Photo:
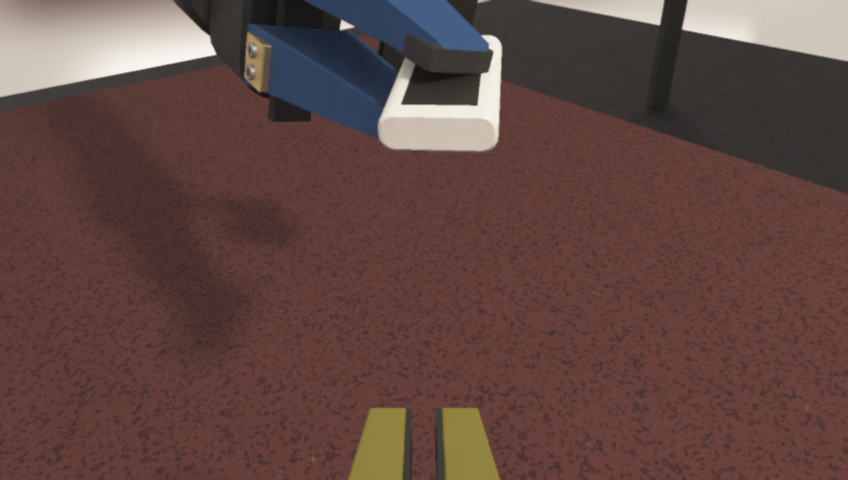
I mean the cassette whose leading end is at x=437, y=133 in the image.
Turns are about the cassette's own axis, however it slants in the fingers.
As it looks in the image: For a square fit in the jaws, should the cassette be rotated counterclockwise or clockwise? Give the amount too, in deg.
clockwise, 14°

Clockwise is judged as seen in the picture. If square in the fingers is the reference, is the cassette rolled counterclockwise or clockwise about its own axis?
counterclockwise
